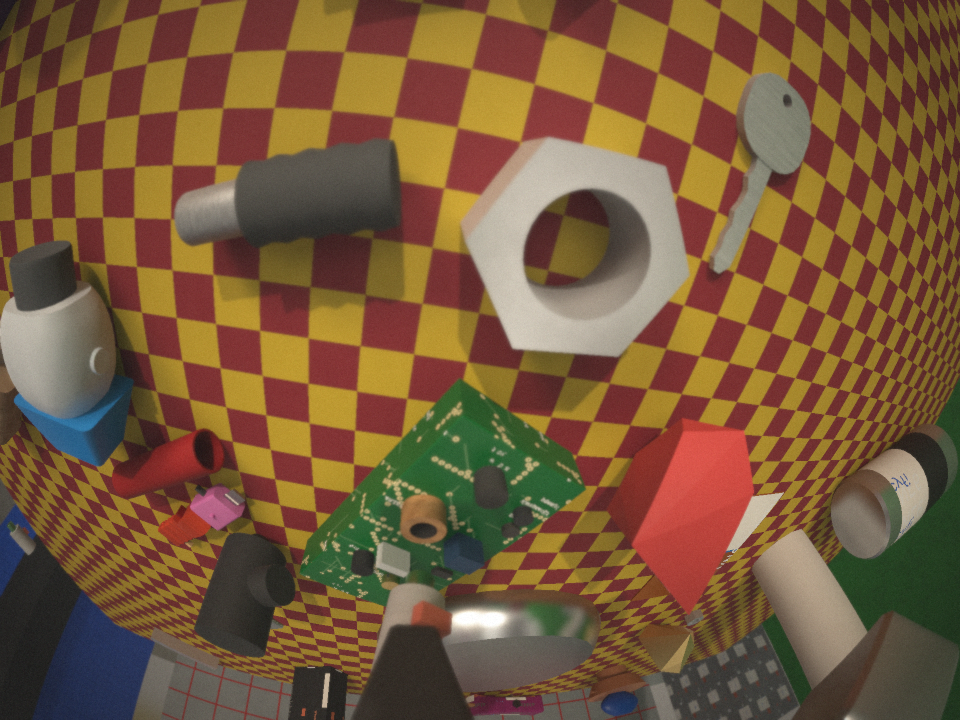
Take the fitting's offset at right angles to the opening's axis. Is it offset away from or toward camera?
Away
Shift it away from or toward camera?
Toward
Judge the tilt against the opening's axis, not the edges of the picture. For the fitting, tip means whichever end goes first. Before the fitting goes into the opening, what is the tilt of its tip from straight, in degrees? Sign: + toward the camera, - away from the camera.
-9°
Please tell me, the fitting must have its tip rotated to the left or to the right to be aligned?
To the left.
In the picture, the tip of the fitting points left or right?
right
